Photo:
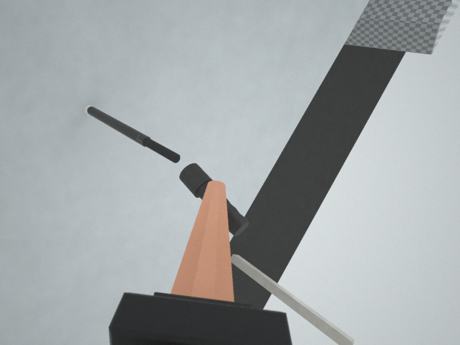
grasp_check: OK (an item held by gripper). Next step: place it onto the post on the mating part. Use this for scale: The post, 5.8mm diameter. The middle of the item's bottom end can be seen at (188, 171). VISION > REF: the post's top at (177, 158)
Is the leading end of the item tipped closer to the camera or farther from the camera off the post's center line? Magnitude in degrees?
9.3 degrees closer
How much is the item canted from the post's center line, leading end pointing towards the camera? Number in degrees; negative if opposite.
+9.3
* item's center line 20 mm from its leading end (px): (210, 195)
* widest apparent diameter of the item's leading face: 23 px
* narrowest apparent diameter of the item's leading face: 12 px
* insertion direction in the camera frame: [-0.74, -0.39, 0.55]
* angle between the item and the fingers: 50.9 degrees
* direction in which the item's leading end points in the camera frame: [-0.64, -0.64, 0.41]
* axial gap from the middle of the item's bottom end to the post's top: 12 mm
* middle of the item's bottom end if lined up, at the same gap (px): (190, 166)
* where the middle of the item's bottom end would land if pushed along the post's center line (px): (175, 164)
